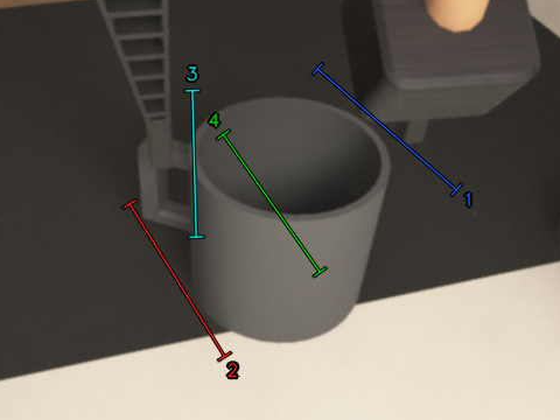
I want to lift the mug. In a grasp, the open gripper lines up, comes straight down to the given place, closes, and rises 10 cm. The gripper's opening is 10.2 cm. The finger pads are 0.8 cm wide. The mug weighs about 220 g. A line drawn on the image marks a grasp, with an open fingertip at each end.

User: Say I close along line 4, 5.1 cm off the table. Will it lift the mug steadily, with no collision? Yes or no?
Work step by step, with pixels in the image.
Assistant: Open fingertips: [223, 134] and [319, 272]
Way in: clear.
The fingers overlap it by 2.7 cm from their tips.
Width at the pads: 8.4 cm
Once gripped, the pads press on it head-on.
Weight: about 220 g
Center of mass: [268, 226], 0.3 cm horizontally from the middle of where it's gripped
The pads can hold that.
Answer: Yes
